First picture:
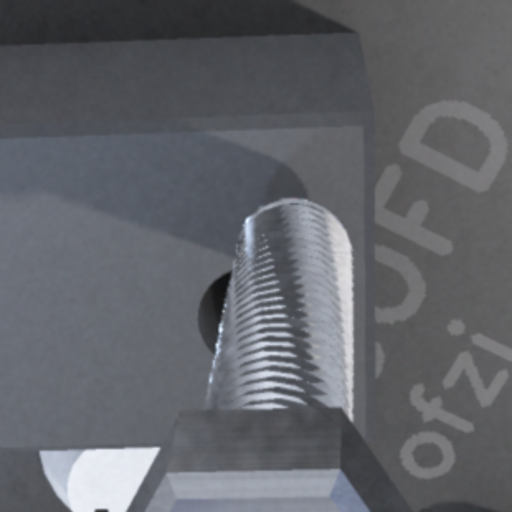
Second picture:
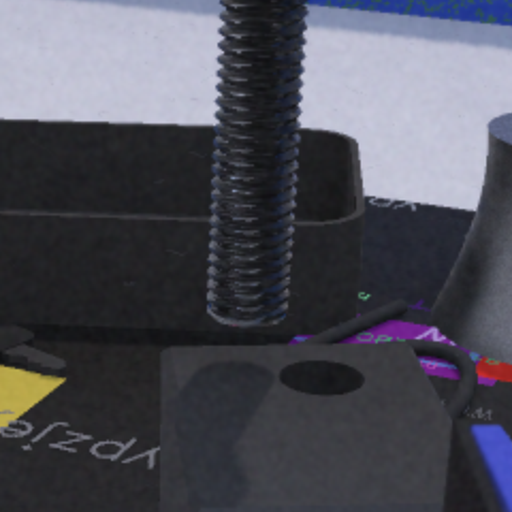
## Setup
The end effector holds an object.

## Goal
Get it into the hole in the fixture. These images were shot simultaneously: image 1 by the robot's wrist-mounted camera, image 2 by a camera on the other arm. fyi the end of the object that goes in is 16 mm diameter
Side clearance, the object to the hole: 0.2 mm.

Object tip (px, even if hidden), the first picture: (294, 251)
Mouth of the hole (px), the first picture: (253, 319)
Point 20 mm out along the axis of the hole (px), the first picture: (250, 375)
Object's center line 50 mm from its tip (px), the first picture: (278, 416)
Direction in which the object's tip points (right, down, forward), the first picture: [0.05, -0.49, 0.87]
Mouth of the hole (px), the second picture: (321, 377)
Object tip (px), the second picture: (246, 313)
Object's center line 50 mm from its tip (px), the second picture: (261, 56)
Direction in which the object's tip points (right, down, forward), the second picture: [-0.02, 0.89, 0.46]
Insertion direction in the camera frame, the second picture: [0.00, 0.90, 0.43]
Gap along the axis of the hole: 11.0 mm
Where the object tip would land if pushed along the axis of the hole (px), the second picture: (244, 365)
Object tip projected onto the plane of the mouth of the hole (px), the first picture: (293, 225)

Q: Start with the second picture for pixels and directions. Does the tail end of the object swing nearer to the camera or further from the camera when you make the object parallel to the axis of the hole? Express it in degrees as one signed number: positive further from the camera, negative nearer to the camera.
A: +2

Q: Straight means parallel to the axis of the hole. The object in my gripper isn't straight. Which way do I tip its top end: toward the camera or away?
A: Away from the camera.

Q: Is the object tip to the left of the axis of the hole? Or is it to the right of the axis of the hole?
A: Left

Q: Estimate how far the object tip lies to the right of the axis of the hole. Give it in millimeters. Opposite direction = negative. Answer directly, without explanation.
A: -15.0

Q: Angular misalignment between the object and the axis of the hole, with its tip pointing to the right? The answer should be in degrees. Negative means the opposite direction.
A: -1

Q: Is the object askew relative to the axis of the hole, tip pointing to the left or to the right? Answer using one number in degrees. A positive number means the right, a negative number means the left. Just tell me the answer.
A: -1

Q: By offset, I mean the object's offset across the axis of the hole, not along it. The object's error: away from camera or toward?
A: Away from the camera.

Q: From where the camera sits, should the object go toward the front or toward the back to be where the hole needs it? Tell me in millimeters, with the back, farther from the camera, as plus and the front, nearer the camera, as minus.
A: -4.0 mm

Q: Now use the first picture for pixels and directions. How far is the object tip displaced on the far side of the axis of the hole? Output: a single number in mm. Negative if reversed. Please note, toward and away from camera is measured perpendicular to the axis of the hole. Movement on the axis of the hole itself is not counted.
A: -14.5

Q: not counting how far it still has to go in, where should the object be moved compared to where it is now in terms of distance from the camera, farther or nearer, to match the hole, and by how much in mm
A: farther, 14.5 mm
